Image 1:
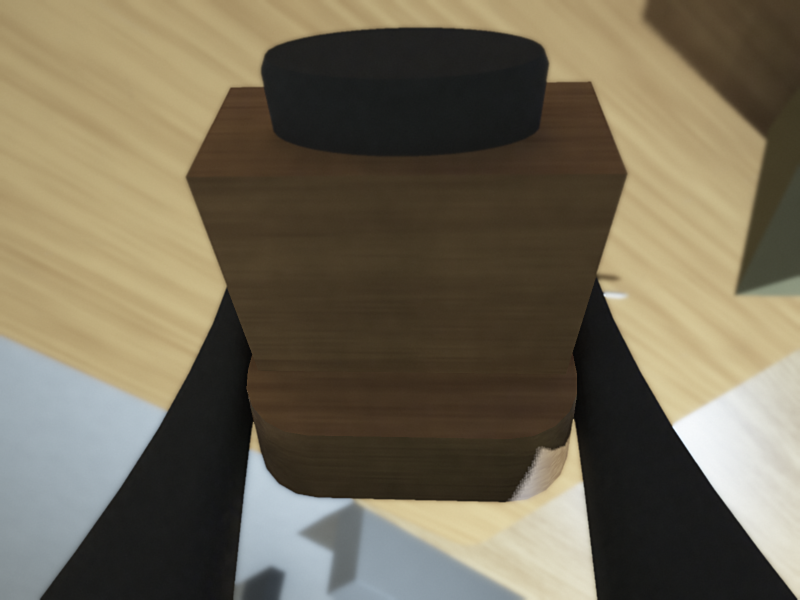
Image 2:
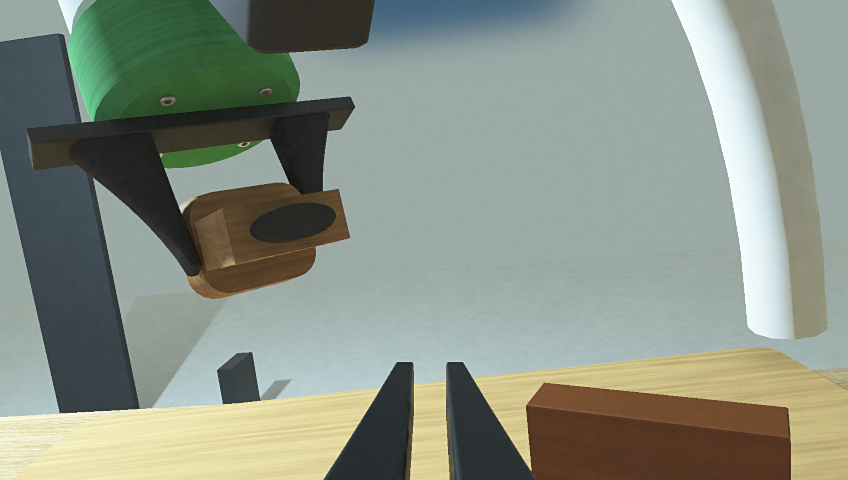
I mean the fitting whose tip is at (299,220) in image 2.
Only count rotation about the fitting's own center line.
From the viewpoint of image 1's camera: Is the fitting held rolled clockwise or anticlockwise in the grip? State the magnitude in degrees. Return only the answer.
Clockwise, 2°
